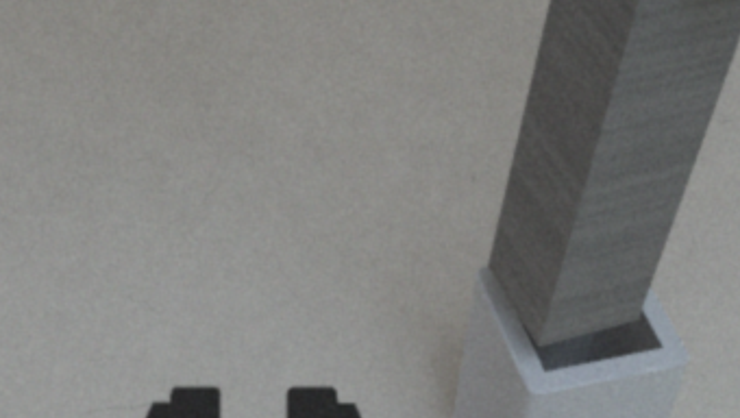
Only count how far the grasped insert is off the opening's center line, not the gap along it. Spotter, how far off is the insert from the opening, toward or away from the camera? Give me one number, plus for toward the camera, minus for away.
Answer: +1.8 mm
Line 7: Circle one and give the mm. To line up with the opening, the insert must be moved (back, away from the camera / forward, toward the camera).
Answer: Back, away from the camera, 1.8 mm
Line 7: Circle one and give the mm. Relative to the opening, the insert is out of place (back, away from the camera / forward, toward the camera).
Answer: Forward, toward the camera, 1.8 mm
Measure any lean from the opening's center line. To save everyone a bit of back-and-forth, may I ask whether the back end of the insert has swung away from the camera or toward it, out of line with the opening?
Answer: Away
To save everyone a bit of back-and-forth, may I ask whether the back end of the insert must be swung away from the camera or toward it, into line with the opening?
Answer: Toward
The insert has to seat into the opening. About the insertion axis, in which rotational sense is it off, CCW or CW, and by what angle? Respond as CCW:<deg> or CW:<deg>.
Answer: CCW:7
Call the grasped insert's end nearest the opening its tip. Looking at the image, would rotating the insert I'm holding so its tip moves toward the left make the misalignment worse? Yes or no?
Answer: Yes
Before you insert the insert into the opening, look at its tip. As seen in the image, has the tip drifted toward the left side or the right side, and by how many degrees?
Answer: The left side, 2 degrees
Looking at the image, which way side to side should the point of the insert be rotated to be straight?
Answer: Right
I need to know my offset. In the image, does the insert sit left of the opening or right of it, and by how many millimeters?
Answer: Left of it, 3.0 mm
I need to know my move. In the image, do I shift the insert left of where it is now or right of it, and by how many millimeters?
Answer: Right of it, 3.0 mm
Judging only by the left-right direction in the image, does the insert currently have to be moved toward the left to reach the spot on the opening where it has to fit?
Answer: No
